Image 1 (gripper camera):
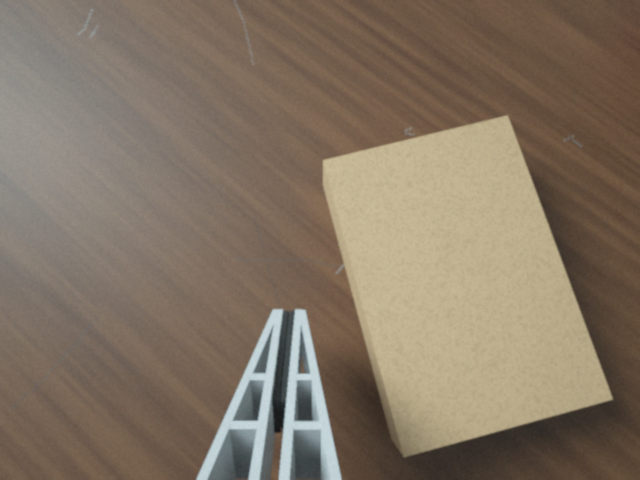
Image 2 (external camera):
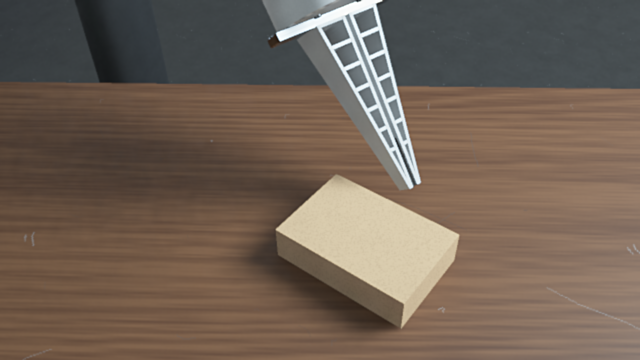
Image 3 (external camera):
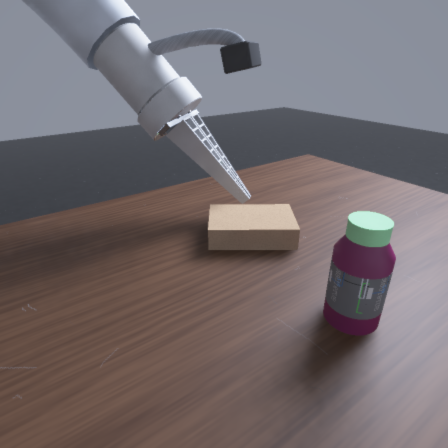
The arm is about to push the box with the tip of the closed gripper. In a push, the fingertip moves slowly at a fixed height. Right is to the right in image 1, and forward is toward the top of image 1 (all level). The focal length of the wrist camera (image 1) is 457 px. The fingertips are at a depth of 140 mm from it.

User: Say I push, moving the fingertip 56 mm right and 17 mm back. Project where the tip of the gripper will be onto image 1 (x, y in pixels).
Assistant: [475, 383]

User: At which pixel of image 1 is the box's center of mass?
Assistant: [449, 278]

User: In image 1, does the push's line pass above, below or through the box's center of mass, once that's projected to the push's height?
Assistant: Below it

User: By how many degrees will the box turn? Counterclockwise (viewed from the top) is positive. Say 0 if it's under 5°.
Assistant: 32

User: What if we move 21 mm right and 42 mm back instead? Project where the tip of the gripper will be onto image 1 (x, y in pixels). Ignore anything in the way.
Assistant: [359, 471]

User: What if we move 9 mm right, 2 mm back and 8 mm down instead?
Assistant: [317, 332]

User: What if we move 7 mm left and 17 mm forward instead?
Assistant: [267, 269]

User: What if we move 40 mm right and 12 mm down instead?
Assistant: [413, 325]
